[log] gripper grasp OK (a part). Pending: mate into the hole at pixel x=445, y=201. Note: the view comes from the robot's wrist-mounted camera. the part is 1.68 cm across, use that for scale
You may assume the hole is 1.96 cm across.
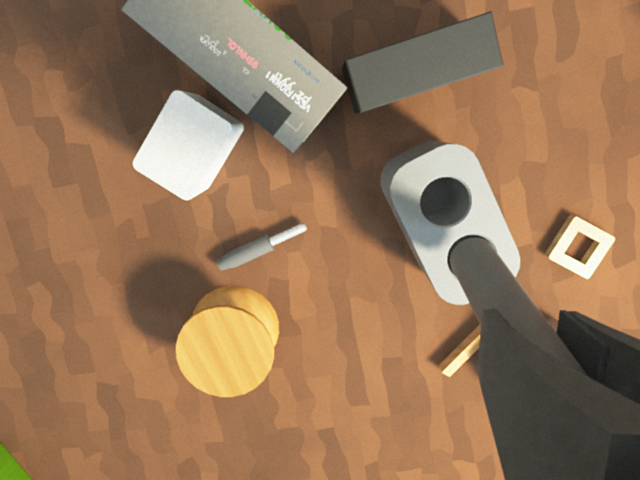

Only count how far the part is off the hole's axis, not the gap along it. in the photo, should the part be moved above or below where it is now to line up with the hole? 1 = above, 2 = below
1

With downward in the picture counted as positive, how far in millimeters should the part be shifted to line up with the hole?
-19 mm

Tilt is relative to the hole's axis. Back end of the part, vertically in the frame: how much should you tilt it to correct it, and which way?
9°, up

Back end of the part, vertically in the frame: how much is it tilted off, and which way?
9°, down

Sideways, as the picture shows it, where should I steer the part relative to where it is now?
Further left

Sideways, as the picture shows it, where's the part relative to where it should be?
Too far right

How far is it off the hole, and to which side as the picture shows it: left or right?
8 mm to the right
